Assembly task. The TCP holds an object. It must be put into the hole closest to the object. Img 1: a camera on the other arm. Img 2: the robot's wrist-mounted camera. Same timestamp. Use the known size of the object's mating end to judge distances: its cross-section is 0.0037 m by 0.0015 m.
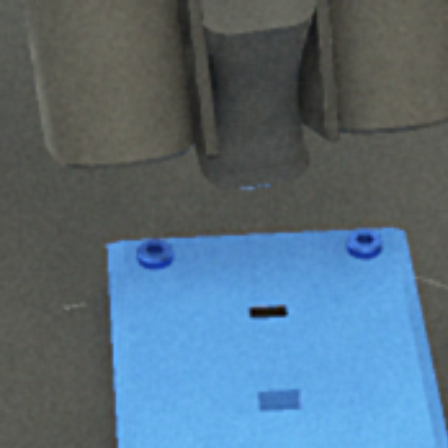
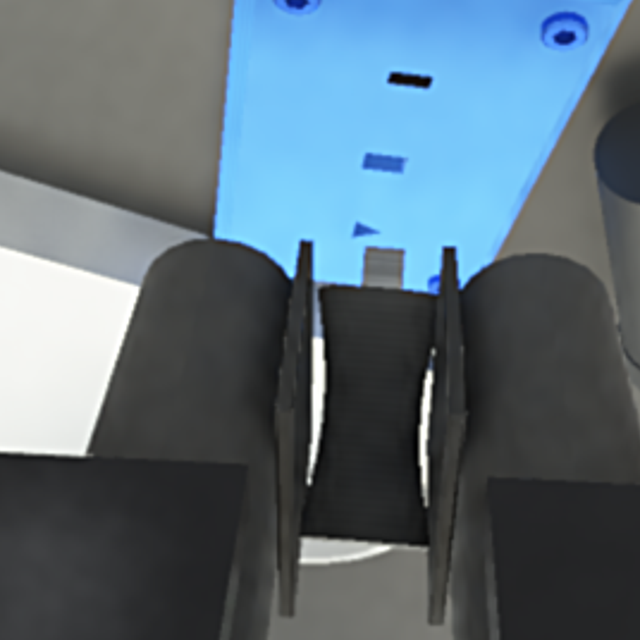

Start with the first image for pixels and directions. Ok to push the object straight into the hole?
Not yet. Tilt the object's rear end 13.4° away from the camera, pivoting on its tip. Roll it 8.1° clockwise, as seen from its rear end. Move the object 1 mm right and 2 mm away from the camera. Then guide it straight in.

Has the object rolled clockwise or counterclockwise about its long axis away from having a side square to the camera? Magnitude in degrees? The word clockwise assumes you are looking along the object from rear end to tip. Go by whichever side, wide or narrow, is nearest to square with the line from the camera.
Can't tell exactly from this view: probably between 3.0° counterclockwise and 32.0° counterclockwise. A closer look or another angle would help.
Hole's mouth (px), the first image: (268, 311)
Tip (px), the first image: (252, 182)
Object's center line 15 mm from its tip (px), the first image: (252, 76)
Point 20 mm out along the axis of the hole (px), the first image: (265, 159)
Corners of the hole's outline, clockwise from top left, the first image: (248, 307), (286, 305), (287, 316), (250, 318)
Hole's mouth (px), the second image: (410, 80)
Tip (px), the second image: (384, 249)
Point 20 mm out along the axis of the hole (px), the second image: (404, 260)
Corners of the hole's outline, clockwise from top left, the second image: (390, 71), (433, 76), (429, 89), (386, 83)
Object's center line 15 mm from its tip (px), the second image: (371, 417)
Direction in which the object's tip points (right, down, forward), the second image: [0.08, -0.94, 0.32]
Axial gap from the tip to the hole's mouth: 18 mm
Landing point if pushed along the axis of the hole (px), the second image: (391, 87)
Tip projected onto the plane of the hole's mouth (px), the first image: (255, 320)

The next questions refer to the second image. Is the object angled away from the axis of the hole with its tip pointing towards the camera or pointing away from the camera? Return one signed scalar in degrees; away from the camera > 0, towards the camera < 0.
-13.3
